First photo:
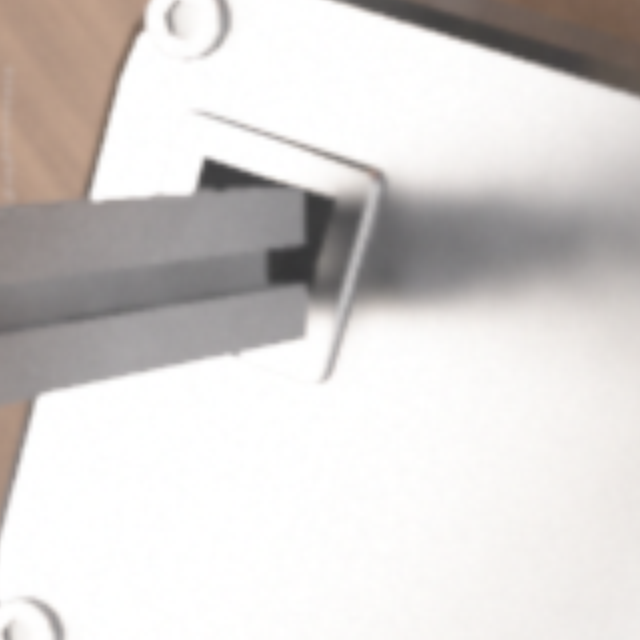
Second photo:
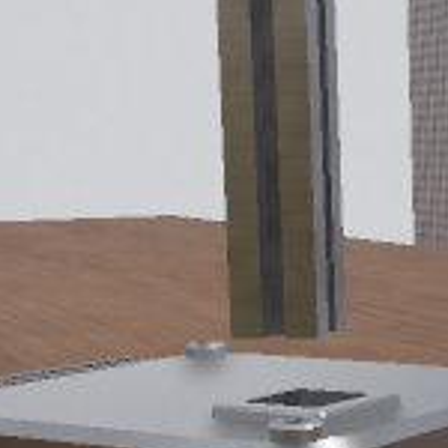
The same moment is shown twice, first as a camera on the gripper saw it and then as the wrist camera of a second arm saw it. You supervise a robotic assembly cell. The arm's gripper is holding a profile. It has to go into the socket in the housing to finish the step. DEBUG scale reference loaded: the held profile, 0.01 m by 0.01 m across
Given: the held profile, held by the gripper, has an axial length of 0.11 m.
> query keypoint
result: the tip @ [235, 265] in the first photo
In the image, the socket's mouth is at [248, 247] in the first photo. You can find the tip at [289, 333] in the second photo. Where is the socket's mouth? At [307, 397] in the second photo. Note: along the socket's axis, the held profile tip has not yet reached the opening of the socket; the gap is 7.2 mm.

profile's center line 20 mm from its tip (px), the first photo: [100, 285]
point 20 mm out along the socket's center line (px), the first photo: [120, 264]
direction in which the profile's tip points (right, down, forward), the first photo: [0.41, -0.11, 0.90]
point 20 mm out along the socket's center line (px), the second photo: [301, 219]
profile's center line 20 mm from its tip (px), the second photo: [282, 154]
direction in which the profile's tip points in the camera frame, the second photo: [0.01, 0.99, 0.13]
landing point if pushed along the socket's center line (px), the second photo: [292, 396]
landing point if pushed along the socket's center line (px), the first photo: [277, 259]
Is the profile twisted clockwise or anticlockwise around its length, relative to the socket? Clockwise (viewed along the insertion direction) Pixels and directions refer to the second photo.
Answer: anticlockwise
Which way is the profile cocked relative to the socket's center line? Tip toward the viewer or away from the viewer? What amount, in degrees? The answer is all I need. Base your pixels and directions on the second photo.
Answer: 0°
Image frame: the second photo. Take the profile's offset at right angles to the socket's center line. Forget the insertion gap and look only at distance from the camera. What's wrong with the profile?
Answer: Too far from the camera.
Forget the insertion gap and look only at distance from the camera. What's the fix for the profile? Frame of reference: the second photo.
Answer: Move it toward the camera.
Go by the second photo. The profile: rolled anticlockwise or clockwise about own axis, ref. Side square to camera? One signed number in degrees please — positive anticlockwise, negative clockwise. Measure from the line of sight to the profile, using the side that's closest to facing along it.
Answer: -20
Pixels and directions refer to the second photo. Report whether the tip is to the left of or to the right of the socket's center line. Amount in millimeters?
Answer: 2 mm left
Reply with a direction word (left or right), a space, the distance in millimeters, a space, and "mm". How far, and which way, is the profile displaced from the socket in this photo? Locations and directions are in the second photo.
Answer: left 2 mm
